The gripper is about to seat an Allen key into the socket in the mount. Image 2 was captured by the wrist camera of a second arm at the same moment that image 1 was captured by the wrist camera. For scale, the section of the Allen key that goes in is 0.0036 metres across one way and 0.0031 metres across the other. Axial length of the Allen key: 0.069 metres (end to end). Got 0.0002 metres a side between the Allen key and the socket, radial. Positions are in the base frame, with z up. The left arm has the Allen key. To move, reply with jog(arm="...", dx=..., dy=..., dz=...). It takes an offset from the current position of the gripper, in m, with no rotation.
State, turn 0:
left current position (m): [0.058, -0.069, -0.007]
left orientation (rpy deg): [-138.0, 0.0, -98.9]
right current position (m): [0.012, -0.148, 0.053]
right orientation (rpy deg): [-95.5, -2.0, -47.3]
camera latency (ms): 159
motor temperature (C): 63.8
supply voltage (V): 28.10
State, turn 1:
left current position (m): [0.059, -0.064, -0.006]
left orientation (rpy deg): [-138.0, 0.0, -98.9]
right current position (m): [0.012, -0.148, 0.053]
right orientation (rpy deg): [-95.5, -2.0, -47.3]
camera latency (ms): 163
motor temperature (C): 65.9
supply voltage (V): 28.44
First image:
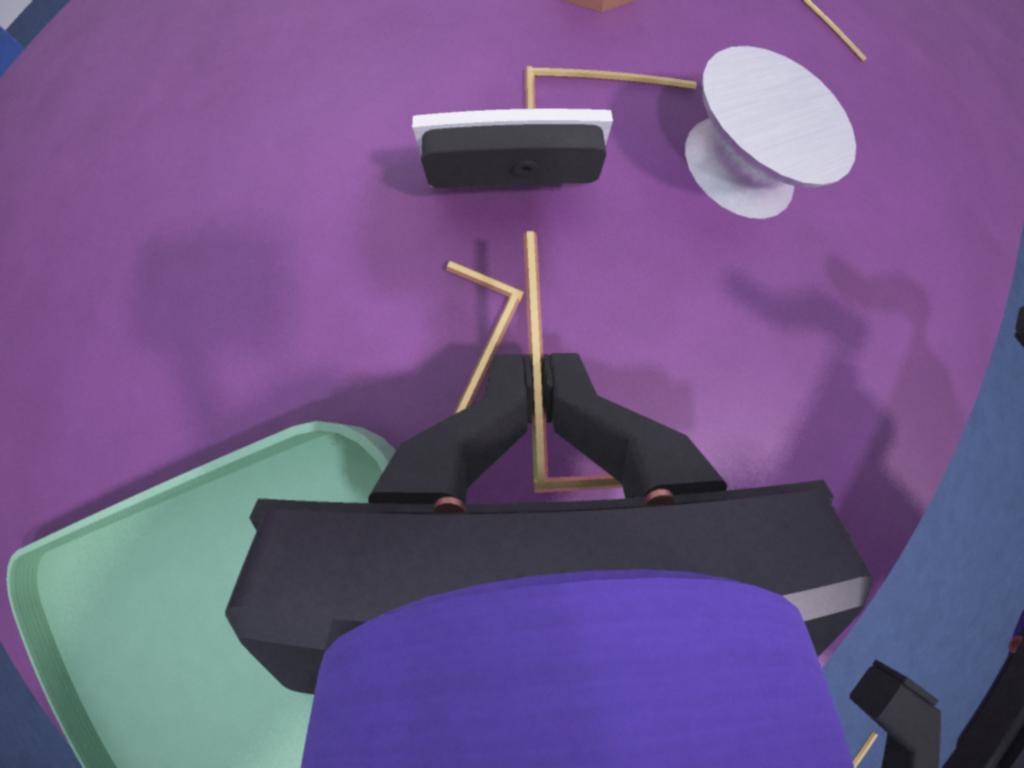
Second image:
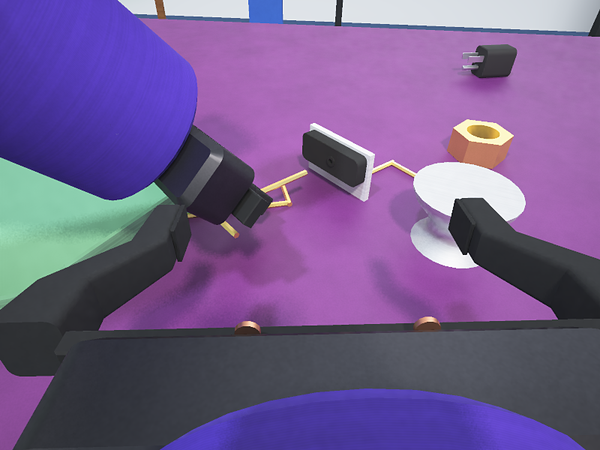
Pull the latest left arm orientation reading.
[-138.0, 0.0, -98.9]

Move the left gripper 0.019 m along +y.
jog(arm="left", dx=0.000, dy=0.019, dz=0.000)
